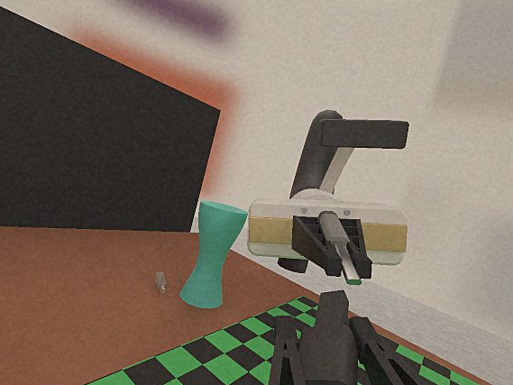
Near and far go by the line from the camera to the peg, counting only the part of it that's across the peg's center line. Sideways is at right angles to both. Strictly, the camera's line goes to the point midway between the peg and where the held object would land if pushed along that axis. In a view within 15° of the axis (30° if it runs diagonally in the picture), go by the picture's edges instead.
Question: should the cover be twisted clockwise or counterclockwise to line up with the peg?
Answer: clockwise

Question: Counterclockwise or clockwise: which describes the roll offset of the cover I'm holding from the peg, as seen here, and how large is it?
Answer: Counterclockwise, 25°.

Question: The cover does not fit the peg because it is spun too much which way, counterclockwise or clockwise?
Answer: counterclockwise

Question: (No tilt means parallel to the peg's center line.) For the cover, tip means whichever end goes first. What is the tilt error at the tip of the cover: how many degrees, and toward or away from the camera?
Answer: 2° toward the camera

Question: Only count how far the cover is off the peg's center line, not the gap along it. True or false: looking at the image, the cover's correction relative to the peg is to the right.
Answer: True

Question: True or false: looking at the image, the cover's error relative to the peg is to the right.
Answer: False

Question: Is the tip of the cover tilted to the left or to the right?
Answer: The tip is tilted to the right.

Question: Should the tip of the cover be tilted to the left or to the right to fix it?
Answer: The tip should be tilted to the left.

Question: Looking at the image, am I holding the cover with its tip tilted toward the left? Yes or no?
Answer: No

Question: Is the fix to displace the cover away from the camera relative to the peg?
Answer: No

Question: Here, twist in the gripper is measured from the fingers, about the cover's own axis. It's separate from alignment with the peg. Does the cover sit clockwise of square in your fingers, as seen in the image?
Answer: No

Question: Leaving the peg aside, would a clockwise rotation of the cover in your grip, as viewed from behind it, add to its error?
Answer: No
